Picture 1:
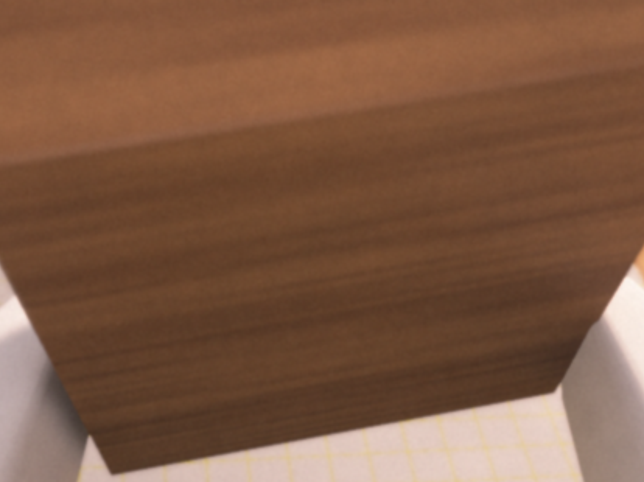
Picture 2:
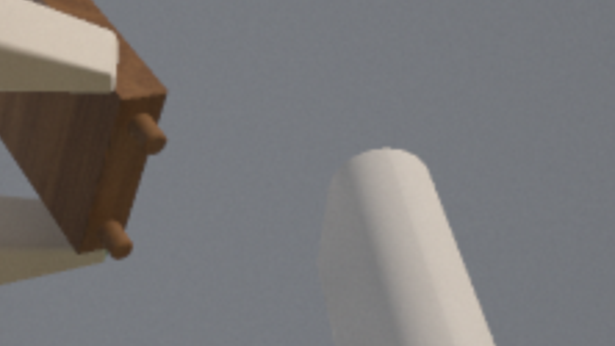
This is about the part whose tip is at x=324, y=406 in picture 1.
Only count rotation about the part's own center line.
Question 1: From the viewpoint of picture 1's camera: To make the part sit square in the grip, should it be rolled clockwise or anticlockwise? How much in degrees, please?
clockwise, 11°
